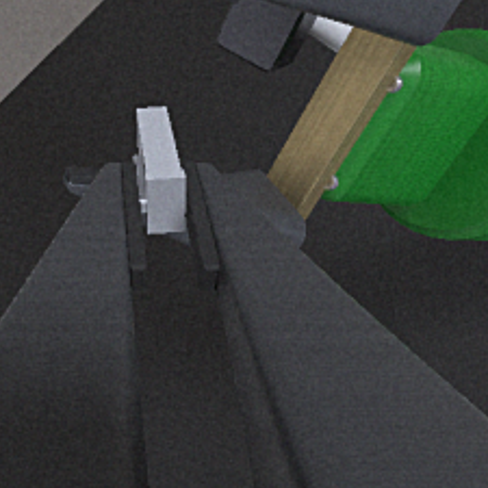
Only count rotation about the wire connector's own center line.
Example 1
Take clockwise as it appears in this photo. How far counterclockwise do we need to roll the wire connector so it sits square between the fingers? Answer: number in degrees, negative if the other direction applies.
-4
